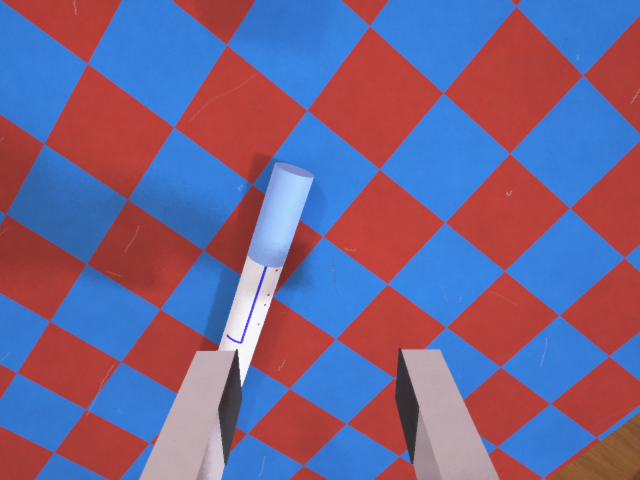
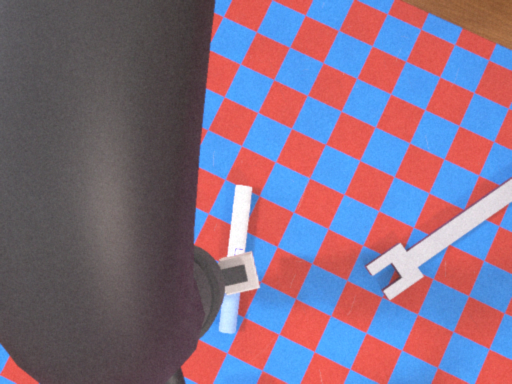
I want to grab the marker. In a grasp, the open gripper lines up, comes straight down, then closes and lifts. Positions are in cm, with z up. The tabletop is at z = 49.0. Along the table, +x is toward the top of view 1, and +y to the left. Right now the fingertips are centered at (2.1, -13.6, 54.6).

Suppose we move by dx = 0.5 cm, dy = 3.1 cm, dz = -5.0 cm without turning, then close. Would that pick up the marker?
Yes.

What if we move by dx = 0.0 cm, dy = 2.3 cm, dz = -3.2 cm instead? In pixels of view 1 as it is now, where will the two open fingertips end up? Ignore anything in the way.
(196, 323) and (325, 322)

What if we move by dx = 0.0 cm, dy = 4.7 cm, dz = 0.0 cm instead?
(100, 375) and (257, 374)
